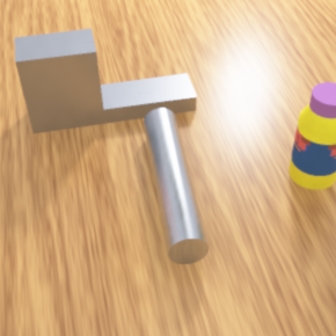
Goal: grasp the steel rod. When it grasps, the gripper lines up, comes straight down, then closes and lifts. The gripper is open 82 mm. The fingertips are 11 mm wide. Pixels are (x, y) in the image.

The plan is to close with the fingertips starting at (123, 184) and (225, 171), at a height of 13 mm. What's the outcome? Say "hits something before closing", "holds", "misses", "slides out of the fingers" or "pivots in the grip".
holds
